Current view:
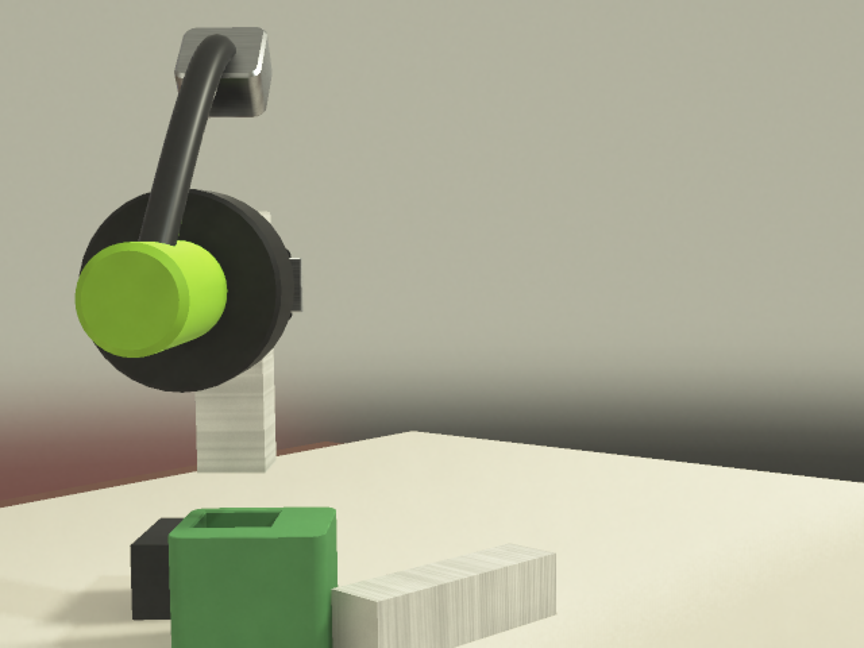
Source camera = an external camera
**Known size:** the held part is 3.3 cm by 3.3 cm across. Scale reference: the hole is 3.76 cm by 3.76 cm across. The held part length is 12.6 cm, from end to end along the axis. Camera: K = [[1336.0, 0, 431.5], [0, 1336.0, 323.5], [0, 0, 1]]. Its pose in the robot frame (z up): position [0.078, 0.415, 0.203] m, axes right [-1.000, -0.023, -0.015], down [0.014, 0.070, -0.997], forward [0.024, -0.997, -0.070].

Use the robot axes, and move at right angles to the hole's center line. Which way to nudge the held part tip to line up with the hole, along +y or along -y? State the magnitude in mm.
Can't tell exactly from this view: probably between 0.0 mm and 10.0 mm +y. I'd look again from closer, or from another side.

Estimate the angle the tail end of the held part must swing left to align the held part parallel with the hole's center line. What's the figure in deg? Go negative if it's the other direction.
0

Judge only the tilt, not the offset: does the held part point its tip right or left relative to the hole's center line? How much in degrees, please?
0 degrees

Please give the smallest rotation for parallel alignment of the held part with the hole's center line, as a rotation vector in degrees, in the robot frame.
[0, 0, 0]

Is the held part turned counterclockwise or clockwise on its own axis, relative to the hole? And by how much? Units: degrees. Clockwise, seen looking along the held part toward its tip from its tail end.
1 degree clockwise

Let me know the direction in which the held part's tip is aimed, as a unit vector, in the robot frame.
[0.00, 0.00, -1.00]

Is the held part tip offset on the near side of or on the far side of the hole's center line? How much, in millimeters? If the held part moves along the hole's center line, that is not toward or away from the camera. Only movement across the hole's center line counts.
Hard to tell from this view: probably between 3.0 mm to the near side and 11.0 mm to the far side. A closer look or another angle would help.

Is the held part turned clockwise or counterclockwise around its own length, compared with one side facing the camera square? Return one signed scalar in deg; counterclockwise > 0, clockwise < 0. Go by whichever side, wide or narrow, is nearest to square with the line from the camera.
-11
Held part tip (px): [237, 467]
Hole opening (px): [237, 518]
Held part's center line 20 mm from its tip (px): [236, 427]
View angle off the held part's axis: 80 degrees
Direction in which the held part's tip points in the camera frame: [0.02, 1.00, 0.07]
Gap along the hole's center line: 24.9 mm
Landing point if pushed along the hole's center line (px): [239, 516]
